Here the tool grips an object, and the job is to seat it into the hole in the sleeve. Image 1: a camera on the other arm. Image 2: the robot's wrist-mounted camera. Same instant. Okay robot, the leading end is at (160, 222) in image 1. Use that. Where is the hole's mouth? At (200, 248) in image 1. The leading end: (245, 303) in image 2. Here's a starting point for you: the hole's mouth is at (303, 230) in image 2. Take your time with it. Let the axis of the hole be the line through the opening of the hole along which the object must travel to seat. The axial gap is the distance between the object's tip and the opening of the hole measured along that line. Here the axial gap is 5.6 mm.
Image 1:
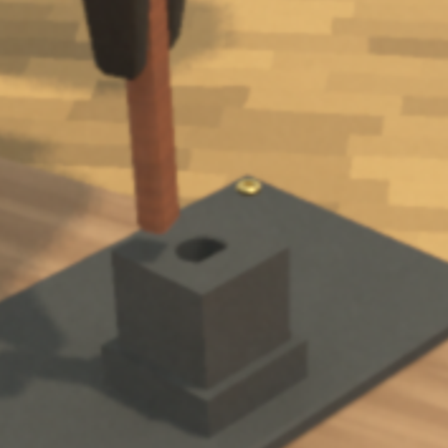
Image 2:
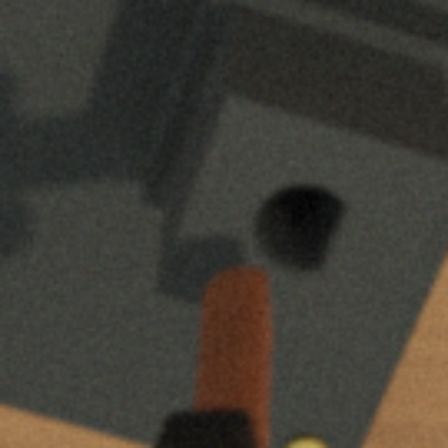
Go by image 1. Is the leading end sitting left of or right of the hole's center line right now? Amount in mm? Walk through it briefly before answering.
Leading end at (160, 222), hole at (200, 248)
Gap along the axis ≈ 5.6 mm
Pushed straight in, it lands at (162, 253)
Its miss has a component of 38.5 px left
Scale that way ≈ 6.36 px/mm
Offset = 38.5 / 6.36 = 6.1 mm
Final answer: 6.1 mm left
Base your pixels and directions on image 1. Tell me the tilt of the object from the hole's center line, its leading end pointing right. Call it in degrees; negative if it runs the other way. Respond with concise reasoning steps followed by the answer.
Leading end at (160, 222)
20 mm back along its center line: (151, 102)
If it were straight, that would be at (153, 102)
The difference has a component of 1.5 px left
At about 6.79 px/mm, that's 1.5 / 6.79 = 0.2 mm
Its back end leans asin(0.2 / 20) = 1° that way, so its leading end points right
Final answer: 1
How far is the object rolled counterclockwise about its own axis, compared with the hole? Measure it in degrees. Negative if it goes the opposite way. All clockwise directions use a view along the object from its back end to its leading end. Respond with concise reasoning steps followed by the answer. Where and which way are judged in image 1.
Across its leading end, its midline runs from (143, 219) to (177, 224)
Matched to the hole, that would run from (147, 216) to (173, 228)
So it's rolled about 22° counterclockwise
Final answer: 22
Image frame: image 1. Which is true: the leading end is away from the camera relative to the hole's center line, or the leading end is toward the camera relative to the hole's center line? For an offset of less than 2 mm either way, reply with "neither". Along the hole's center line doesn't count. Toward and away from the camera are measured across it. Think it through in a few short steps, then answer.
Image 1: leading end at (160, 222), hole at (200, 248)
Image 2: leading end at (245, 303), hole at (303, 230)
Let g be the gap along the axis, d the offset away from image 1's camera, and s the offset to the right in image 1
s ≈ -6.1 mm
In image 1 it looks 4.2 mm out along the axis: 0.87 g + 0.5 d + 0.01 s = 4.2
In image 2 it looks 6.1 mm out along the axis: 0.51 g - 0.77 d - 0.39 s = 6.1
Solving: g = 5.6 mm, d = -1.2 mm
Final answer: neither
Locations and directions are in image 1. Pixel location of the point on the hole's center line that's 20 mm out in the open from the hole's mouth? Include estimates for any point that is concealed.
(195, 132)
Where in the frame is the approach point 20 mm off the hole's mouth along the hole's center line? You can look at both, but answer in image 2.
(303, 361)
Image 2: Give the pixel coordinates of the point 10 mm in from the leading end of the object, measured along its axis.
(241, 371)
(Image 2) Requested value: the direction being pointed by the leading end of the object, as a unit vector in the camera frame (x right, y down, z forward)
[0.03, -0.58, 0.81]
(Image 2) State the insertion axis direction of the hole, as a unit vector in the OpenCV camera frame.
[0.03, -0.57, 0.82]
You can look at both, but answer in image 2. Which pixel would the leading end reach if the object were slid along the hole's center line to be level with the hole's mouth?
(246, 268)
